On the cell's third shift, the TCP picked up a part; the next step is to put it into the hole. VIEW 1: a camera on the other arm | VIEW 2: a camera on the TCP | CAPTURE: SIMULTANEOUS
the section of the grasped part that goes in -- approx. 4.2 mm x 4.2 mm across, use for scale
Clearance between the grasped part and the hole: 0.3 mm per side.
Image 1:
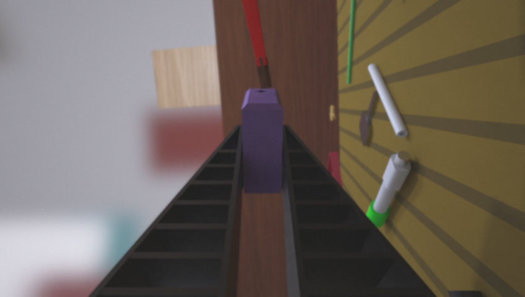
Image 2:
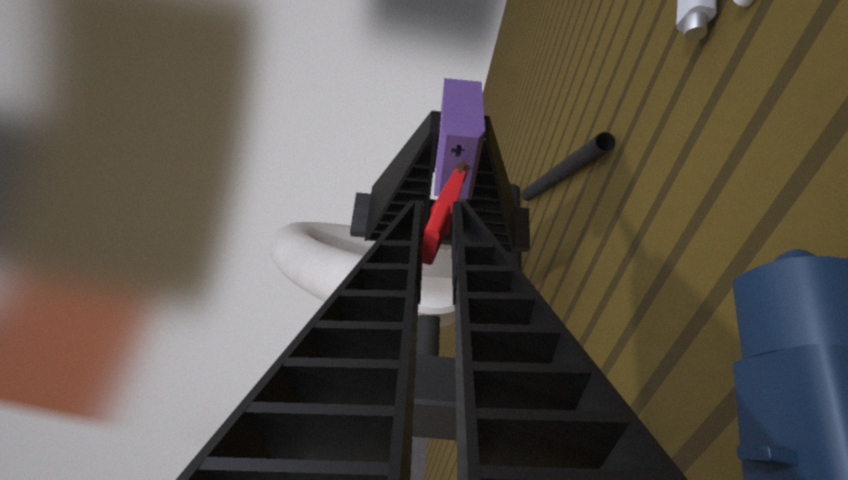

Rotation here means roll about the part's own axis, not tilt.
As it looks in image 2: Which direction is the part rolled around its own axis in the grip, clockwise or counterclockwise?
Clockwise

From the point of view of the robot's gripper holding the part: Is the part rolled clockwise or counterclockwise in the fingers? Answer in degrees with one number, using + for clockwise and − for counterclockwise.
9.6
